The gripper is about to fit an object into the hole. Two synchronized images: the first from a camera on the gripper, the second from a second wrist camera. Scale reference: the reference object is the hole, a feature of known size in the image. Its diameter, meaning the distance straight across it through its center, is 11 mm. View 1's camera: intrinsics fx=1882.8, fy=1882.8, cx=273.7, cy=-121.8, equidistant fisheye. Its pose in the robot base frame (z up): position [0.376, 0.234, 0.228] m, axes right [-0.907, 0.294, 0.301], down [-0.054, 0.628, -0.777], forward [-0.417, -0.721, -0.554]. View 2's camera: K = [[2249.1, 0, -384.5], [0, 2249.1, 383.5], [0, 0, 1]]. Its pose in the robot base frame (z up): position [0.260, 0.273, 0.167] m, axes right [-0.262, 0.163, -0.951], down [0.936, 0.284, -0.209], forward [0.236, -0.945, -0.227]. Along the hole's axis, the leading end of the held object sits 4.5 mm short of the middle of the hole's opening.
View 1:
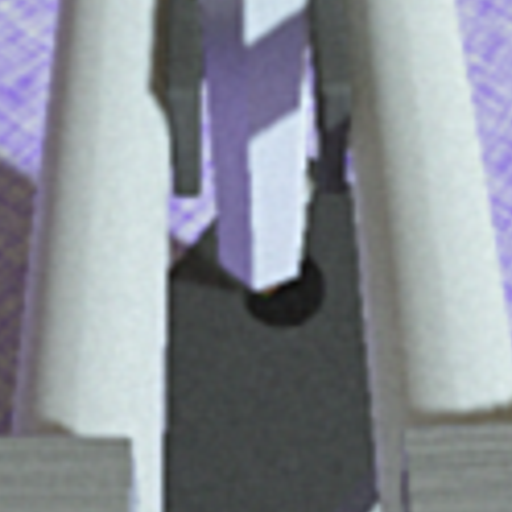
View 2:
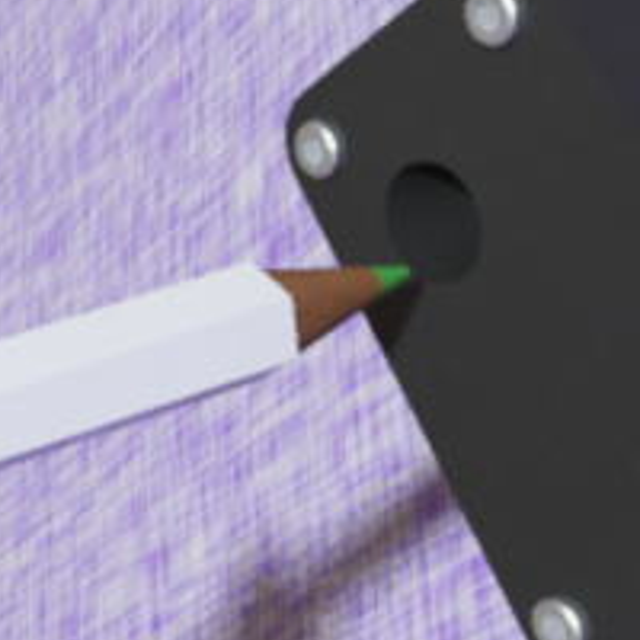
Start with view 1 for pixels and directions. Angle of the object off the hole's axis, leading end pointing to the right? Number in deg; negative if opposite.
0

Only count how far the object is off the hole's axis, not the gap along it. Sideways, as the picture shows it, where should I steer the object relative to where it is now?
Further right

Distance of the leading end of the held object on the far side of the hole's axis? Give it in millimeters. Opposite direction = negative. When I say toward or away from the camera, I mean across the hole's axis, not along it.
-2.1

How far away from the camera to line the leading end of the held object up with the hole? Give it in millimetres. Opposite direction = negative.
+2.1

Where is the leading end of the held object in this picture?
(262, 292)

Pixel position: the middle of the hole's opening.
(282, 287)

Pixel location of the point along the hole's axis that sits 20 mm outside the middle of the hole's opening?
(283, 234)

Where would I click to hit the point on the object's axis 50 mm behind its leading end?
(258, 136)

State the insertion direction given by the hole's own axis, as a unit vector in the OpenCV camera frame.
[0.00, 0.51, 0.86]

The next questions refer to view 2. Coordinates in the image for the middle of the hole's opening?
(432, 223)

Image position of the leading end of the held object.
(405, 272)

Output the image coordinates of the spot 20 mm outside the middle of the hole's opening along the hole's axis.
(253, 280)

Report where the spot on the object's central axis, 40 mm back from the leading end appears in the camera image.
(25, 397)

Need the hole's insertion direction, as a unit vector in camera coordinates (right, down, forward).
[0.88, -0.27, 0.39]

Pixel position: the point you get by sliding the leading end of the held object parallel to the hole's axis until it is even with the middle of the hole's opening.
(444, 259)

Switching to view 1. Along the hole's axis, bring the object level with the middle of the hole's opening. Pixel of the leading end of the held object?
(262, 303)

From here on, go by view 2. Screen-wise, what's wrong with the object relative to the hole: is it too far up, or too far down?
It's too far down on the screen.

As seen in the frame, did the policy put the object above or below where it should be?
Below
